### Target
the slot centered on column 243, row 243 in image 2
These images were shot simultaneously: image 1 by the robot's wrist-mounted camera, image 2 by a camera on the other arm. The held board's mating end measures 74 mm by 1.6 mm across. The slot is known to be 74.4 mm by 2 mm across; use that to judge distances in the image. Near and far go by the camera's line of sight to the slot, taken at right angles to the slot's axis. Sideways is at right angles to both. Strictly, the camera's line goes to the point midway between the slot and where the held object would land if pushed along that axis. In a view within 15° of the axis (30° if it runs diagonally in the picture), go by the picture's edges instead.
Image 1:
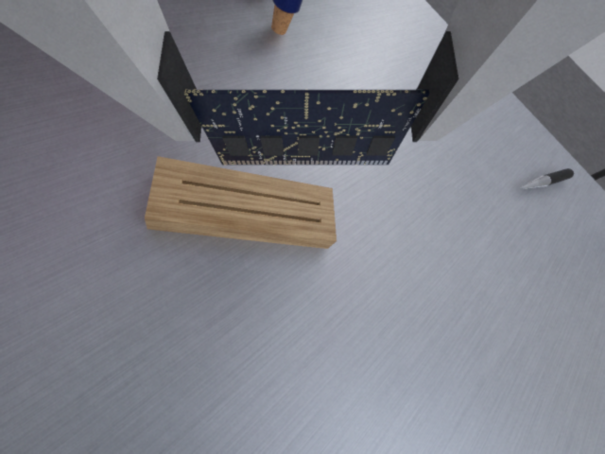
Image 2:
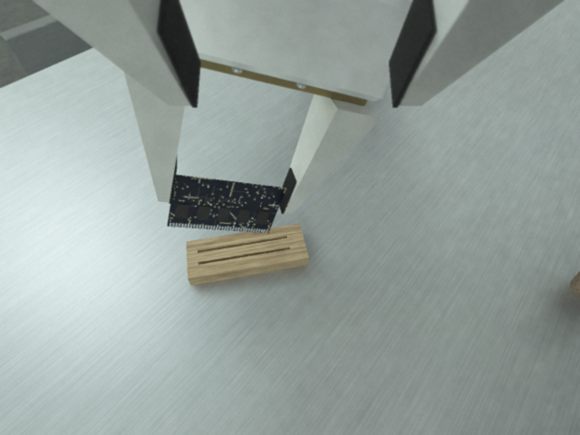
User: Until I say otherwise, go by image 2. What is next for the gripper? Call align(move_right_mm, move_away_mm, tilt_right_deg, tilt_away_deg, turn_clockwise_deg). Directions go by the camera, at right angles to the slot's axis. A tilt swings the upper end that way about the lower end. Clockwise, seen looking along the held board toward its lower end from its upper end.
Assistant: align(15.2, 7.0, -20, -8, 0)
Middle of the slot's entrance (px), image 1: (255, 211)
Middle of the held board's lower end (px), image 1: (305, 163)
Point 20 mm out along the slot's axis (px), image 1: (263, 191)
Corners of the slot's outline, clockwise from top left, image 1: (181, 199), (318, 218), (318, 221), (181, 202)
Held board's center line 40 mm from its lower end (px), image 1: (306, 100)
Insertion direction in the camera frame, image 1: [-0.34, 0.39, 0.86]
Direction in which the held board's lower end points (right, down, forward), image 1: [0.00, 0.26, 0.96]
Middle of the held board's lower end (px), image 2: (220, 229)
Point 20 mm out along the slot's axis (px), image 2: (241, 230)
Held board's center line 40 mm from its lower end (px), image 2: (232, 186)
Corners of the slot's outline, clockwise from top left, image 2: (199, 250), (285, 236), (286, 237), (199, 252)
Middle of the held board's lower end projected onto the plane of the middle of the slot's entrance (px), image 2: (226, 254)
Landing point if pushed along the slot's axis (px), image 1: (282, 202)
